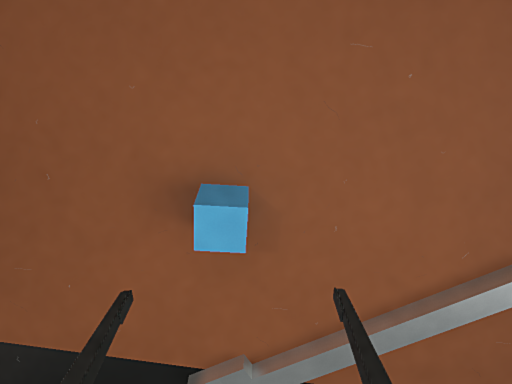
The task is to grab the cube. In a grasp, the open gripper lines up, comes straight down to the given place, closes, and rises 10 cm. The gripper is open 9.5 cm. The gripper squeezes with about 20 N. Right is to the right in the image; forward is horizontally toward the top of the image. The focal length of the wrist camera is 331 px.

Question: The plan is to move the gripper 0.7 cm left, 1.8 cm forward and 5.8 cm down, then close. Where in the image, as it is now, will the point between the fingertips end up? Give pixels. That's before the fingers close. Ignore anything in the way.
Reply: (226, 205)

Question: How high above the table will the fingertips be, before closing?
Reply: 2.4 cm

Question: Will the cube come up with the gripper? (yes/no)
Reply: yes

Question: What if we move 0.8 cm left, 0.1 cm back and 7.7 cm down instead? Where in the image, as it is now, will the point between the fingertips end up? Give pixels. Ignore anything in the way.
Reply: (226, 217)

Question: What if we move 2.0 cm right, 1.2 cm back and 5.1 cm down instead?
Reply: (269, 252)

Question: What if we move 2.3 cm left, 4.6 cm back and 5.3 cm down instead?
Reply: (204, 293)
